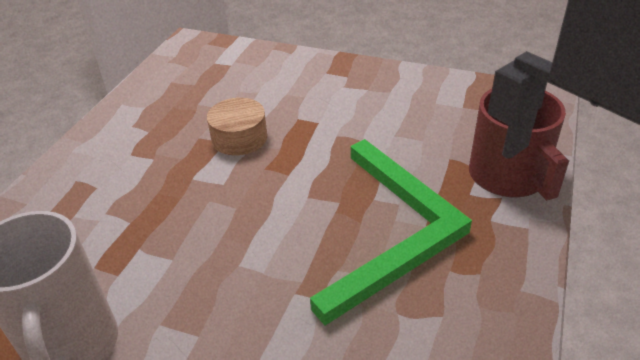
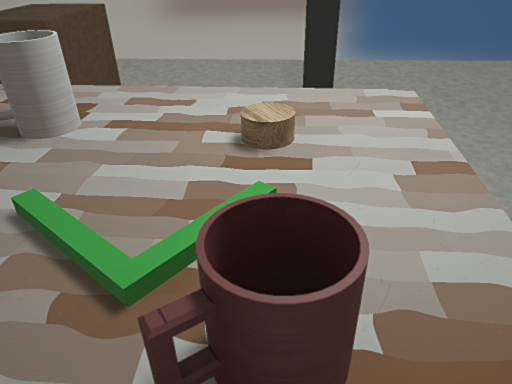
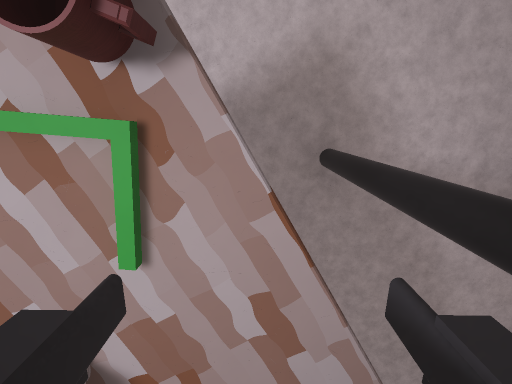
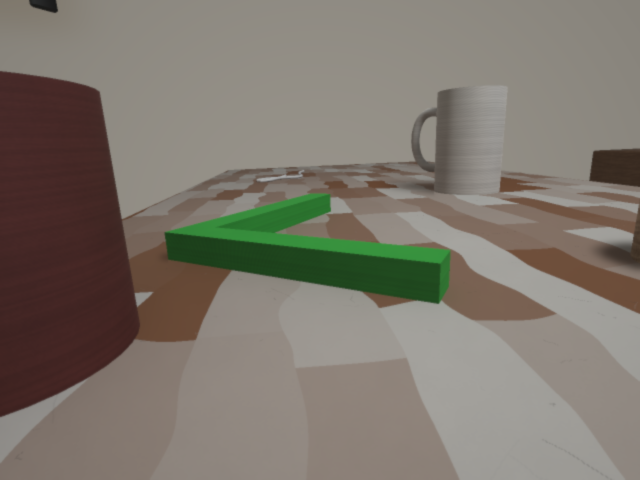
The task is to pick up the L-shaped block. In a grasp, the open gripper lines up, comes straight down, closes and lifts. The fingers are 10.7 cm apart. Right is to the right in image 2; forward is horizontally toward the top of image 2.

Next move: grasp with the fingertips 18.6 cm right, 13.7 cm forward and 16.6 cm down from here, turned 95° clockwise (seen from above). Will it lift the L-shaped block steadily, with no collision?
Yes
